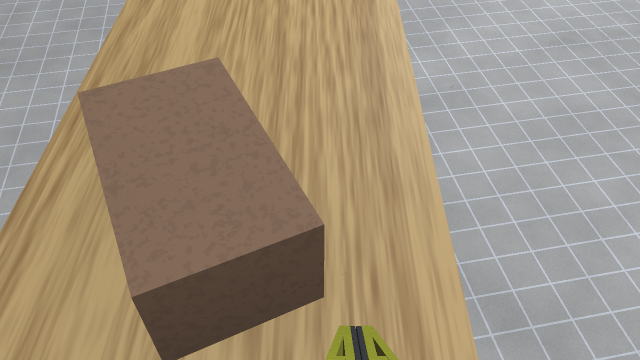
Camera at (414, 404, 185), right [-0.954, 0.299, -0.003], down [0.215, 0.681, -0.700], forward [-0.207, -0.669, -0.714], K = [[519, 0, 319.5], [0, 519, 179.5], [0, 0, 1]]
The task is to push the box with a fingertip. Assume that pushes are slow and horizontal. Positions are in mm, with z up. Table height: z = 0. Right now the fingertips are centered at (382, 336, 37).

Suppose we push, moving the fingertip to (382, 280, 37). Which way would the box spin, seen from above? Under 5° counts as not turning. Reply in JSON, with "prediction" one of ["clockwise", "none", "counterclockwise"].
{"prediction": "counterclockwise"}
